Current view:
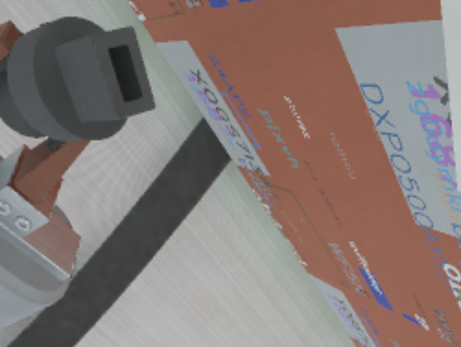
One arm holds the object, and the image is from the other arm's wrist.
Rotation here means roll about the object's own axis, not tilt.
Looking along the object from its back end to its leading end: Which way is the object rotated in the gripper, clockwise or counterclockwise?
Counterclockwise
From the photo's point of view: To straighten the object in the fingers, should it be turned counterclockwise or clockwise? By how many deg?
30° counterclockwise
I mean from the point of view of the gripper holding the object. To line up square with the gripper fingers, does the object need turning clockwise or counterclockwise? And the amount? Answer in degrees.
30° clockwise
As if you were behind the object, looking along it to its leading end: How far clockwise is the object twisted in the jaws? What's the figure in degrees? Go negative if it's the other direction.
-30
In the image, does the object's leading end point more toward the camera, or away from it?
Toward
